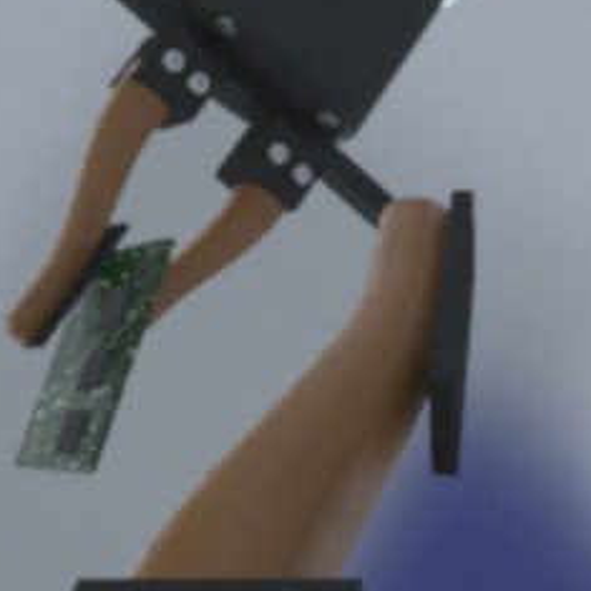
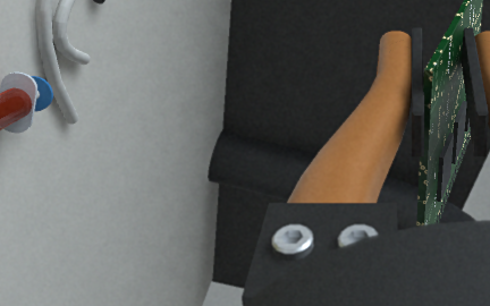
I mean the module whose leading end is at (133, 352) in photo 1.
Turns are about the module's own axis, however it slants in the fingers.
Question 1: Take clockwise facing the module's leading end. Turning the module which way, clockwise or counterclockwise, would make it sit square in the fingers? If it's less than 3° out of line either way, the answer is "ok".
clockwise
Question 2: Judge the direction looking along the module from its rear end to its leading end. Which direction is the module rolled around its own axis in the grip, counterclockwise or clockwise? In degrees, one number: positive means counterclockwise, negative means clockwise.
-16
